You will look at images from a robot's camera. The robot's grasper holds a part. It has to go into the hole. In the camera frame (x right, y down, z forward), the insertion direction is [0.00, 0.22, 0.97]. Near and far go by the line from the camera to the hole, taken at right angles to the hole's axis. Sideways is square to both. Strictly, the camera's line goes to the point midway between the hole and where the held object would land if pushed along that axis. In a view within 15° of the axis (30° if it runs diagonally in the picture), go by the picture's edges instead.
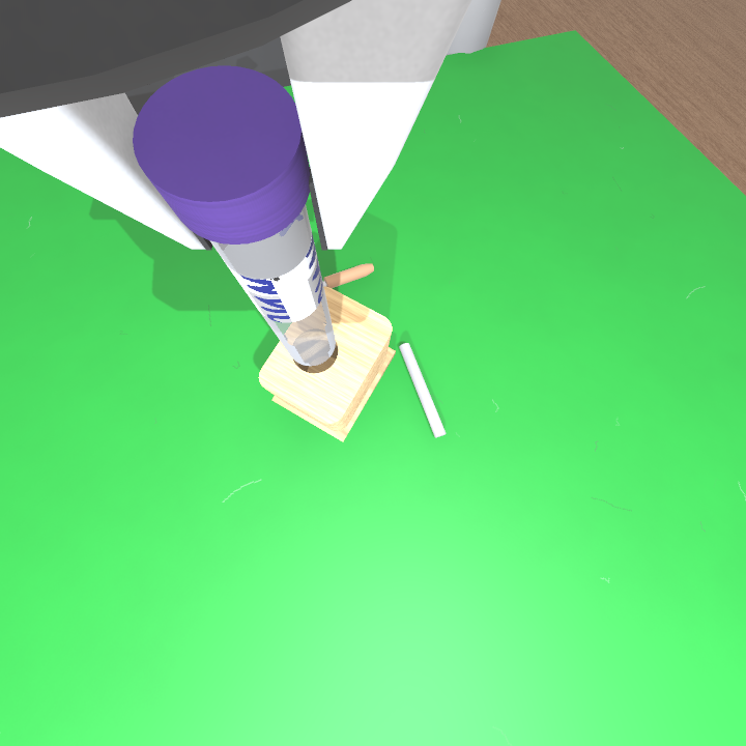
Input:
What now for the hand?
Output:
It's lined up and straight, so guide it straight in.
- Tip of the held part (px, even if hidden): (311, 343)
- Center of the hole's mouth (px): (314, 350)
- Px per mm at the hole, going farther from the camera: 1.8
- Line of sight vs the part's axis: 21 degrees
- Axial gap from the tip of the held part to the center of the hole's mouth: 12 mm
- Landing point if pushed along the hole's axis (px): (314, 350)
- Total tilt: 0 degrees
